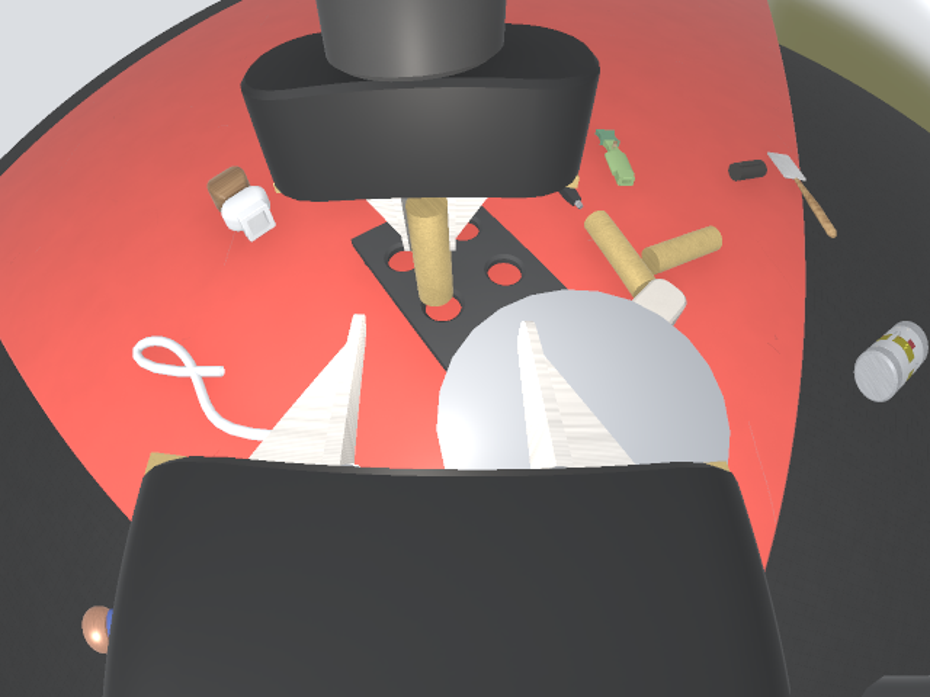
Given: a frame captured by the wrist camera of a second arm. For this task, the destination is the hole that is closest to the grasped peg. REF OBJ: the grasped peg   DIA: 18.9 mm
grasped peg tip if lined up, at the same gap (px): [442, 297]
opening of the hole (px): [442, 303]
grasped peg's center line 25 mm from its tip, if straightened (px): [433, 262]
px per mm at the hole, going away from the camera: 1.5
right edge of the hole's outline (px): [461, 302]

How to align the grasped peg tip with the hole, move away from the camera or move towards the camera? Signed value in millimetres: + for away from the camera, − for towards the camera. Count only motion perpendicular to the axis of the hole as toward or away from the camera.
-3.8
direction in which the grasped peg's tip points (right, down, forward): [0.00, 0.52, 0.85]

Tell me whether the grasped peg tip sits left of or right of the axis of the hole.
left

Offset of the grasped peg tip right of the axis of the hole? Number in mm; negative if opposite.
-3.2
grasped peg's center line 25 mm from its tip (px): [432, 262]
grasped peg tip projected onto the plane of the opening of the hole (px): [436, 298]
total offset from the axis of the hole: 5.0 mm
